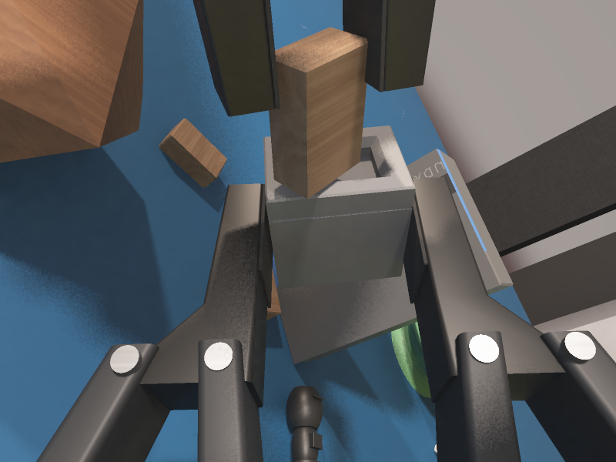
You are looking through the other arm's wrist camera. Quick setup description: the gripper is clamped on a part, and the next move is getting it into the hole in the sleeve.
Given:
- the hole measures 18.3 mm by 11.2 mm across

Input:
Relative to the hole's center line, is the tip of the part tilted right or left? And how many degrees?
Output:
left, 2°
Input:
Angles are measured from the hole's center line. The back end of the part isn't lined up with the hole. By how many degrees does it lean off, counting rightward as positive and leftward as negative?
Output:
+2°
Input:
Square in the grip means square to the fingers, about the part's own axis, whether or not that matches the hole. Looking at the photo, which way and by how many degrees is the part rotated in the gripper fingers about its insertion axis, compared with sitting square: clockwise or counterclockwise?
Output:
counterclockwise, 30°
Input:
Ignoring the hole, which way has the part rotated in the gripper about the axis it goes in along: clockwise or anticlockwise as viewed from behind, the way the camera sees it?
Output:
anticlockwise
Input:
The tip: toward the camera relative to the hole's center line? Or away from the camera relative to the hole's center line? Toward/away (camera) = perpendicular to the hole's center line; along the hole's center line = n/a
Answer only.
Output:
toward
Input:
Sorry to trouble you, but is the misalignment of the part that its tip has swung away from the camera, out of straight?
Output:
No
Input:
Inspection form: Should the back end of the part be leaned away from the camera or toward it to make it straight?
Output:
The back end should be leaned 2° toward the camera.
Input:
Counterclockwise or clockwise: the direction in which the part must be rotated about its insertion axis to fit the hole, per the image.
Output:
clockwise
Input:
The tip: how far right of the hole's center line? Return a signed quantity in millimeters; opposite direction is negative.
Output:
-3.3
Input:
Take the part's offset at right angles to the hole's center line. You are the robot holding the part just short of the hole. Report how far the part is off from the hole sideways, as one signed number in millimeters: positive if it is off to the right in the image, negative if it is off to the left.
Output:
-3.3 mm
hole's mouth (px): (333, 159)
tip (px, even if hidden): (317, 173)
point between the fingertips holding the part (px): (315, 86)
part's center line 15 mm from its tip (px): (318, 106)
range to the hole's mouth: 9.6 cm
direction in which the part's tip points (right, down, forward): [0.01, 0.73, 0.69]
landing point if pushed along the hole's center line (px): (318, 175)
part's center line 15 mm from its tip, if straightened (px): (315, 107)
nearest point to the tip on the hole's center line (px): (333, 157)
